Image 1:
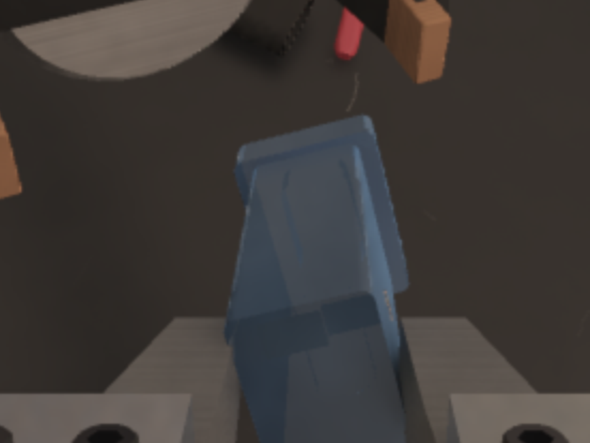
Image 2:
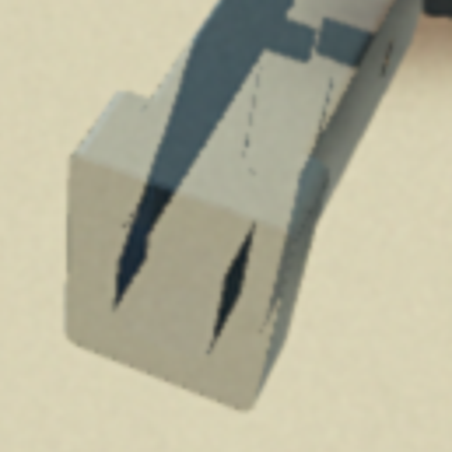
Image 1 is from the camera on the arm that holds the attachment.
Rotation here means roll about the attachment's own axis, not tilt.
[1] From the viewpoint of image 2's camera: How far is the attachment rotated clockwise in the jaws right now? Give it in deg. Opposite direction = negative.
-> 14

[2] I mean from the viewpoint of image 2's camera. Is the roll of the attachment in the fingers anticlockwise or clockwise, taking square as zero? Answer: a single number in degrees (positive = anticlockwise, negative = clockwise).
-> -14
